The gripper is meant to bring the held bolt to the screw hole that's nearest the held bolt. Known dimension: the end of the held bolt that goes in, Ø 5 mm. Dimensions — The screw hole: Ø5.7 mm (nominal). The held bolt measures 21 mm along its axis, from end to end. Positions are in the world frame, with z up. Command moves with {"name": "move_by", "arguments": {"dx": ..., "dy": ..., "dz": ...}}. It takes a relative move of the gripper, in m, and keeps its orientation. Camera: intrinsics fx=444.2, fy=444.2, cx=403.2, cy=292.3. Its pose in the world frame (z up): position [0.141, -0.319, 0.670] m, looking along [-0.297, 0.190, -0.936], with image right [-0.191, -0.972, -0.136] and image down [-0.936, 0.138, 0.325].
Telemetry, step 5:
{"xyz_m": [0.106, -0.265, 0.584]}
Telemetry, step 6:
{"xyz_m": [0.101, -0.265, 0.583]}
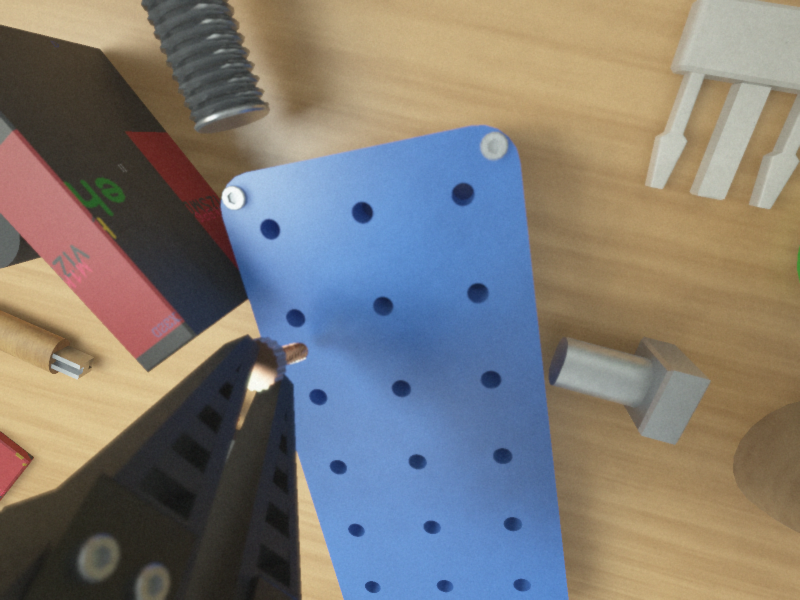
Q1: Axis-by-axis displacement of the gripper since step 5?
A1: [-0.005, 0.000, -0.001]

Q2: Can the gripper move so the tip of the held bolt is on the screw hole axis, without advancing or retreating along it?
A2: {"name": "move_by", "arguments": {"dx": 0.007, "dy": 0.002, "dz": 0.000}}
